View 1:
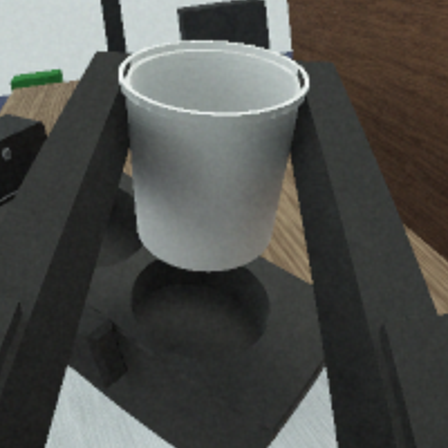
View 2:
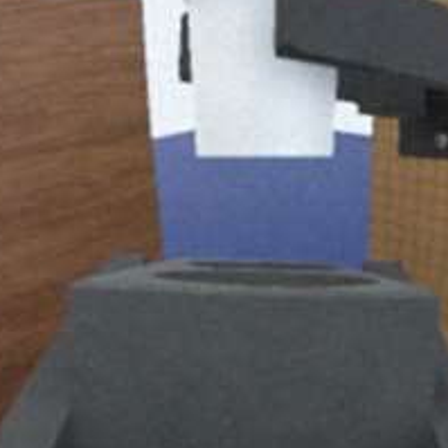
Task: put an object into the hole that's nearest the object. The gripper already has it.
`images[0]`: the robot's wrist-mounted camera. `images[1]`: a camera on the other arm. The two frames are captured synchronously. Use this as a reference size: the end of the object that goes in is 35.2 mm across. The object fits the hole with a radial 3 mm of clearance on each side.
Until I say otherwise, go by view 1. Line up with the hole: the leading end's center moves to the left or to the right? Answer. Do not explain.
right
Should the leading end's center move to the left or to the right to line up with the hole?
right
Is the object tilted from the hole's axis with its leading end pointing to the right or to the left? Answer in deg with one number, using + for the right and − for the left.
7
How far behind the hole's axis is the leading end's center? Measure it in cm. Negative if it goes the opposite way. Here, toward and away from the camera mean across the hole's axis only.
0.2
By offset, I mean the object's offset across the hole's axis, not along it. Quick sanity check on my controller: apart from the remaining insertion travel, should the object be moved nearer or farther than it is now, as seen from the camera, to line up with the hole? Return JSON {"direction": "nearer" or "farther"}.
{"direction": "nearer"}
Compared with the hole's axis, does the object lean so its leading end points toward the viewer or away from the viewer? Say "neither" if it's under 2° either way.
toward
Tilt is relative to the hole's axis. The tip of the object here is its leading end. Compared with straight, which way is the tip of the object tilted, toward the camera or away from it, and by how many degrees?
Toward the camera, 6°
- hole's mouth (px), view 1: (201, 301)
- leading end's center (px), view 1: (204, 226)
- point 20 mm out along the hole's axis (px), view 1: (212, 257)
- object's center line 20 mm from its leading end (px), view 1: (208, 162)
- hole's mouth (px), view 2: (263, 265)
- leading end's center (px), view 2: (264, 155)
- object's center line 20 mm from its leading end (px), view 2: (264, 80)
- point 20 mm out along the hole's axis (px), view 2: (265, 191)
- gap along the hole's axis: 2.9 cm
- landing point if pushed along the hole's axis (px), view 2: (261, 266)
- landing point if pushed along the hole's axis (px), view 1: (190, 292)
